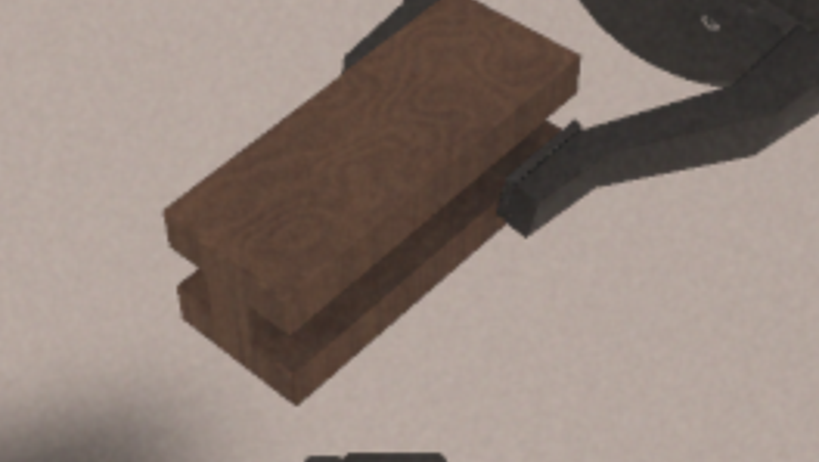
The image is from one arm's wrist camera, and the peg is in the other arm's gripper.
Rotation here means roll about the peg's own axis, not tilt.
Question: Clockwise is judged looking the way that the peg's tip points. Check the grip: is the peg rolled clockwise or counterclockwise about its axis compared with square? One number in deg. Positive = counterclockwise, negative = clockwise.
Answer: -10
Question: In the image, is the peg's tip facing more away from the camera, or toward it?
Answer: toward
